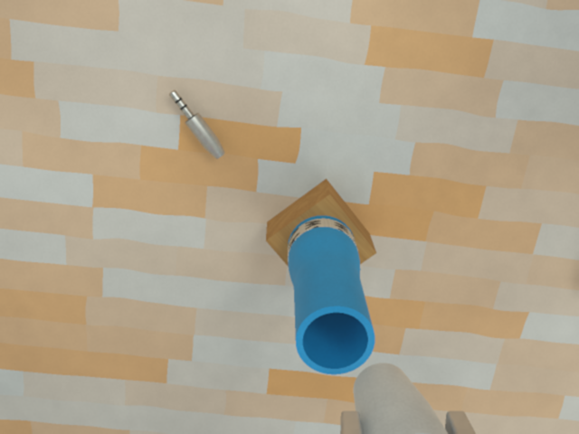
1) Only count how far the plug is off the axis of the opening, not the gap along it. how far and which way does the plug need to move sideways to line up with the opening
11.1 mm left
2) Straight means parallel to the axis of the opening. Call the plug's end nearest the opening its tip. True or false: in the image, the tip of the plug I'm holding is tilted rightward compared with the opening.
False
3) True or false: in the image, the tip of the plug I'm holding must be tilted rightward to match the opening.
True
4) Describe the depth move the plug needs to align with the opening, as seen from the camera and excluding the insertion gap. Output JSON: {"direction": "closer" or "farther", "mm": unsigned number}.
{"direction": "closer", "mm": 4.1}
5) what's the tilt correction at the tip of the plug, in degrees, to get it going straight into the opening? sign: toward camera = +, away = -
+5°
